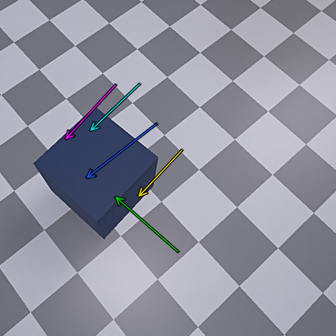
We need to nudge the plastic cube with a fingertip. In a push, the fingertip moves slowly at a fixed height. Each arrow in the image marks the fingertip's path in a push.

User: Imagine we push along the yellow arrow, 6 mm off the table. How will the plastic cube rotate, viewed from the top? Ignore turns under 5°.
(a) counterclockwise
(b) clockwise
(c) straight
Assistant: b
